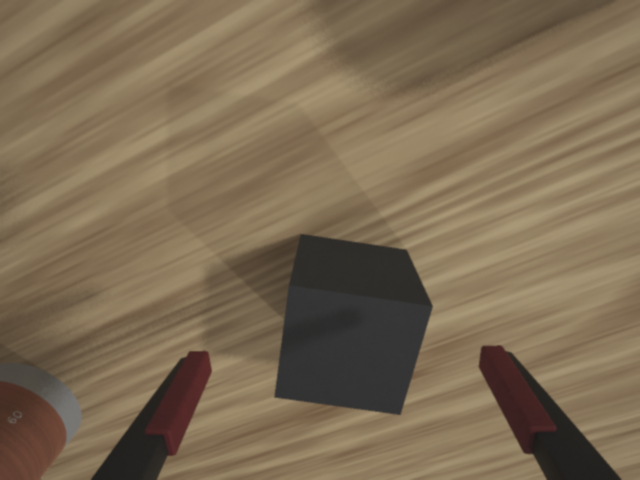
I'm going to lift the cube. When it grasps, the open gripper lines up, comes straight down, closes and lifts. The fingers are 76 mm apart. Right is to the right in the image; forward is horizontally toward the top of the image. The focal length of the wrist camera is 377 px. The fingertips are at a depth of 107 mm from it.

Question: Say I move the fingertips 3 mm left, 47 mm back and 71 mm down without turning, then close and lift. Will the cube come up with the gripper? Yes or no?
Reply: Yes

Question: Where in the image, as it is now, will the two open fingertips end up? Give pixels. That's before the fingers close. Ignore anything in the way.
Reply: (257, 343) and (408, 340)

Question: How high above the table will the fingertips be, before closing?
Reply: 25 mm
